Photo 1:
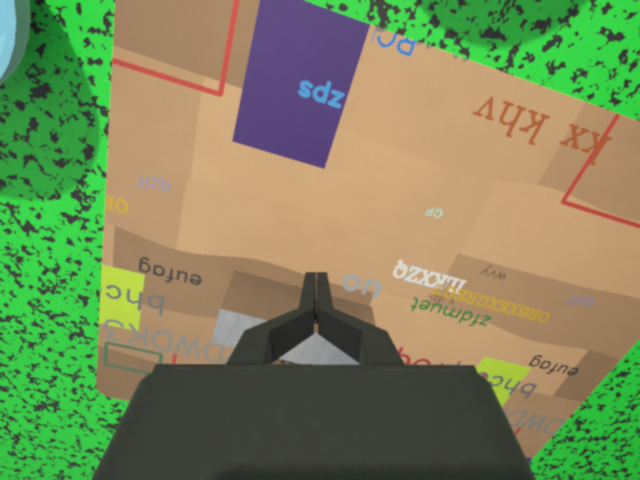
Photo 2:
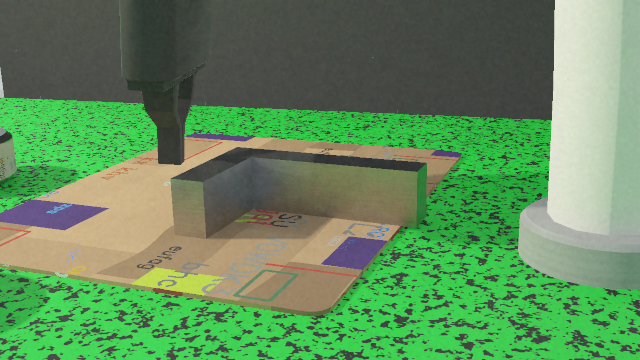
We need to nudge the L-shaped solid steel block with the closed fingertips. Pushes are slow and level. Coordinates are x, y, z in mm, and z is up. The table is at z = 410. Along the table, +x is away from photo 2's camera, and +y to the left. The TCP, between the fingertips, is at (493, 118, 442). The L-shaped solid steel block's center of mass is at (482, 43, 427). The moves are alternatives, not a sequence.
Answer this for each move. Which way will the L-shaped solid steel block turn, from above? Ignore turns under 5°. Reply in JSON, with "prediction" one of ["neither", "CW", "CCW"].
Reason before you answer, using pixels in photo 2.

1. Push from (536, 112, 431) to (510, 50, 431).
Center of mass: (288, 187)
Path: (192, 161) to (278, 170)
Looking along the push, its line passes 23 mm left of the center of mass.
Pushing on the left turns it clockwise.
Answer: {"prediction": "CW"}

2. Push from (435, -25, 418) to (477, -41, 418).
Center of mass: (288, 187)
Path: (404, 225) to (422, 202)
Looking along the push, its line passes 80 mm right of the center of mass.
Pushing on the right turns it counterclockwise.
Answer: {"prediction": "CCW"}
